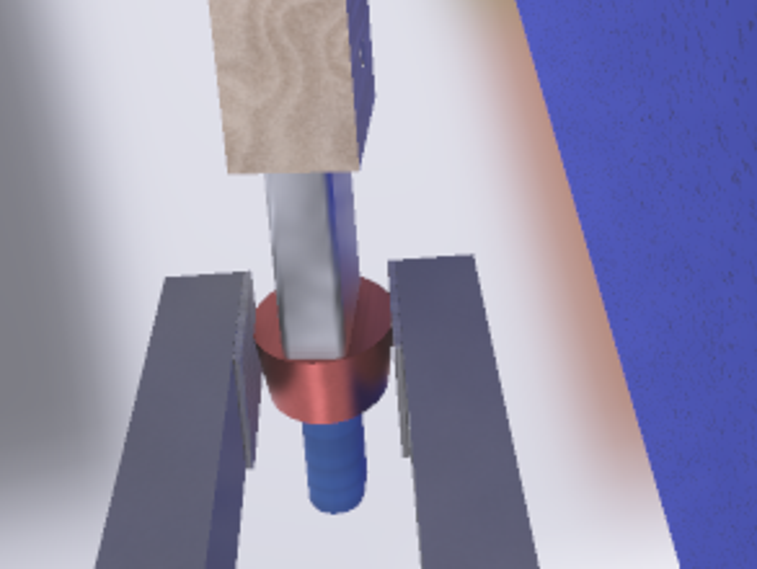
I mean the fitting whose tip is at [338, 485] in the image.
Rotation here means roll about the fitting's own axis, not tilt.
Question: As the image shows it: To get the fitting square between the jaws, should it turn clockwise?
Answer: no
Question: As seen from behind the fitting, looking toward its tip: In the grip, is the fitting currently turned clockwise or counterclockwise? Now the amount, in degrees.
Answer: 7 deg clockwise
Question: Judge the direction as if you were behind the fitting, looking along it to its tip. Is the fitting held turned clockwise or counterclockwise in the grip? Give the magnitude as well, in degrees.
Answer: 7 deg clockwise
